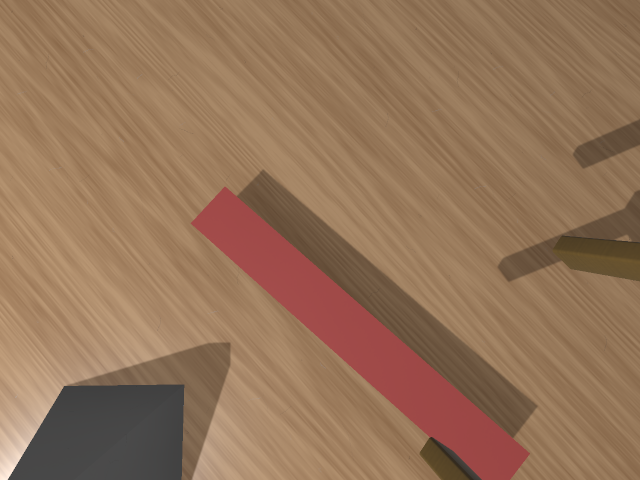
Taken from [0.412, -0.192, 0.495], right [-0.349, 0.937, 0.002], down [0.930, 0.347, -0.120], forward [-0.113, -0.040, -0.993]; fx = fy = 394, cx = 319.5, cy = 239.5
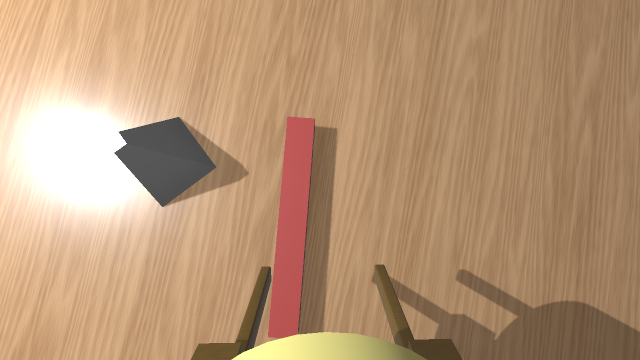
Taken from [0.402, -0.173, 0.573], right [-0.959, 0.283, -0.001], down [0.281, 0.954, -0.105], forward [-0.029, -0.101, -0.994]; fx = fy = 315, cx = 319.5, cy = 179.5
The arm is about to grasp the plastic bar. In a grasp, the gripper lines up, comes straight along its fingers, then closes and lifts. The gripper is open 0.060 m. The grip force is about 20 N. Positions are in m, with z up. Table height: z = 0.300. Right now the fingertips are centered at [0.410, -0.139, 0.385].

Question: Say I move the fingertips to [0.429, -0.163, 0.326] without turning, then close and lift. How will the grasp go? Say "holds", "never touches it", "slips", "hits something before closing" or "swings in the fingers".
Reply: never touches it

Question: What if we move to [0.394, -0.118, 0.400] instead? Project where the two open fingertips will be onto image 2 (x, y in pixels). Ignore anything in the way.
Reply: [307, 310] and [421, 308]

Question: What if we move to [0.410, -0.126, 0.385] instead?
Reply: [277, 296] and [381, 294]

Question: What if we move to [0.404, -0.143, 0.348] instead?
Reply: [285, 255] and [371, 254]

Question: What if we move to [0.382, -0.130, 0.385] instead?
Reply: [321, 275] and [424, 273]
